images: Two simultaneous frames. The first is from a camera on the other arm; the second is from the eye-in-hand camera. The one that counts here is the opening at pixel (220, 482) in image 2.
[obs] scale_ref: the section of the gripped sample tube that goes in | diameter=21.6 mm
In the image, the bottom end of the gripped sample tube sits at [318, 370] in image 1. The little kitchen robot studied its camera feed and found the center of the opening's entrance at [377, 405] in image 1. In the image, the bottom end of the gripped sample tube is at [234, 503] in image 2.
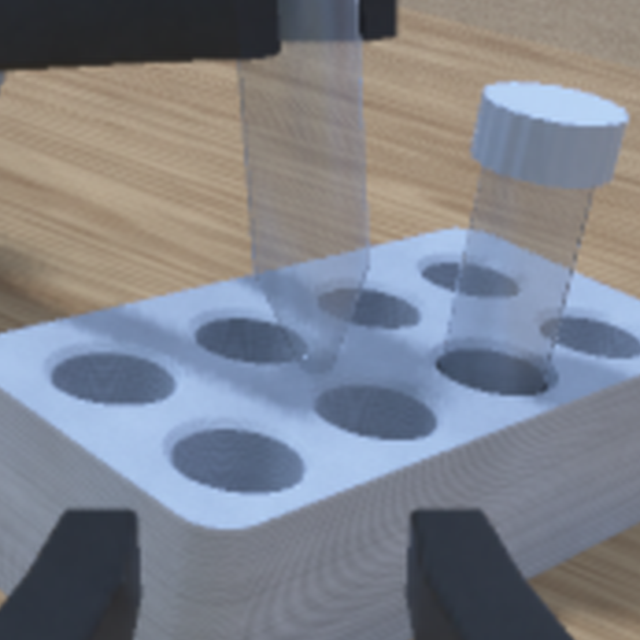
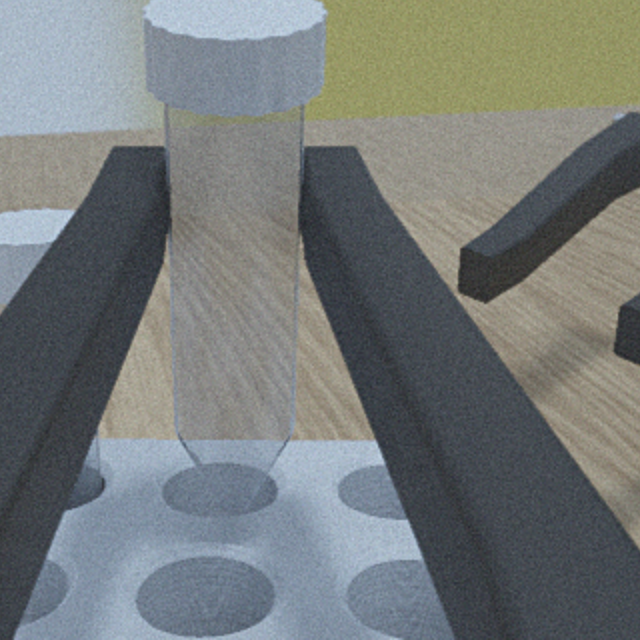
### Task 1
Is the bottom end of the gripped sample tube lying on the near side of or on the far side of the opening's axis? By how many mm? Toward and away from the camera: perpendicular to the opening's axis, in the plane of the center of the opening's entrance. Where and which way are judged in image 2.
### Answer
near side, 13.1 mm

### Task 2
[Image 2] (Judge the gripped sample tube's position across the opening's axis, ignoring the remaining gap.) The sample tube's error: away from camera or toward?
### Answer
Toward the camera.

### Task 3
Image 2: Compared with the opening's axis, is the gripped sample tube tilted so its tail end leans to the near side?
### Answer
yes

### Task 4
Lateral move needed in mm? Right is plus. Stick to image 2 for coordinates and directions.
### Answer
-2.7 mm

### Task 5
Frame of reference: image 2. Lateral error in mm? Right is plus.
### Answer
2.7 mm

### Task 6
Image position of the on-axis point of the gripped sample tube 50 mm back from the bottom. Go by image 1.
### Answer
[301, 96]

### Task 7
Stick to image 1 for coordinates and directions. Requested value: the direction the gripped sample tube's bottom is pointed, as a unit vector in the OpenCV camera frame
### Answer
[0.07, 0.91, 0.40]

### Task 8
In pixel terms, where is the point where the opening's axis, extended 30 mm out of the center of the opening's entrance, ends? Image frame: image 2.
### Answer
[216, 340]

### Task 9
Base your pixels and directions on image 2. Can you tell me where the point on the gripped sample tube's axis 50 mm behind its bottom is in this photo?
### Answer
[234, 276]

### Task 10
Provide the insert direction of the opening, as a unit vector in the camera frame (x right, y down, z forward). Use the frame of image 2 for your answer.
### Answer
[0.02, 0.98, 0.20]

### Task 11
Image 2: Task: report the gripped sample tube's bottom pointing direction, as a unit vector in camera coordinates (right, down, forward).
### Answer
[0.00, 0.90, 0.44]

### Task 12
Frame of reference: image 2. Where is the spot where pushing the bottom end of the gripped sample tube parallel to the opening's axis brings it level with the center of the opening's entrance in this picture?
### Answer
[234, 516]

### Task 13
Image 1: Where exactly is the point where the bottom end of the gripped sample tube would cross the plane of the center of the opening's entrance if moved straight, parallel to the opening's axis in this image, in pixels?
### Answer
[316, 382]

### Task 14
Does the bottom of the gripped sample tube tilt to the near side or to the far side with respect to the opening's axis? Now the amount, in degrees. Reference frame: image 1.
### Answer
near side, 8°

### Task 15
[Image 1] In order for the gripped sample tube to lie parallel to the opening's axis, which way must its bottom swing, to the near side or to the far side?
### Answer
far side

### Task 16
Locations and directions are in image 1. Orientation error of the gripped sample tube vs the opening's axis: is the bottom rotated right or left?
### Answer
right
